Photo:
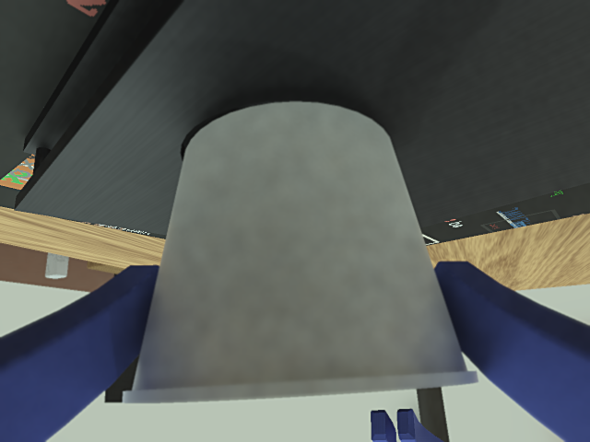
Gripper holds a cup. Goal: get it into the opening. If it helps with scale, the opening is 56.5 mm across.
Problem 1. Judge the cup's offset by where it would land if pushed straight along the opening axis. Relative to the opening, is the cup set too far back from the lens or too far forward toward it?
Too far forward toward the lens, 4.2 mm.
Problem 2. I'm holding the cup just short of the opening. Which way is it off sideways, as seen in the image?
Right.
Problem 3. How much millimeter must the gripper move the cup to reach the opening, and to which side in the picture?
1.0 mm to the left
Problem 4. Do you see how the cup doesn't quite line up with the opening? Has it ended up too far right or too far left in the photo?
It's ended up too far right.
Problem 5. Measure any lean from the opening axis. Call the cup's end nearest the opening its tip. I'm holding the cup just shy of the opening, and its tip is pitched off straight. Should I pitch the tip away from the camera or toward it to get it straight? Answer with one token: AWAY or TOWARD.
TOWARD
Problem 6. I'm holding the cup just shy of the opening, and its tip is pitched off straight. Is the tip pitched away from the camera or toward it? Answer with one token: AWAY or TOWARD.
AWAY
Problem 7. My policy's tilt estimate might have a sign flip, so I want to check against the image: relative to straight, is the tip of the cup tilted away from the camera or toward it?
The tip is tilted away from the camera.
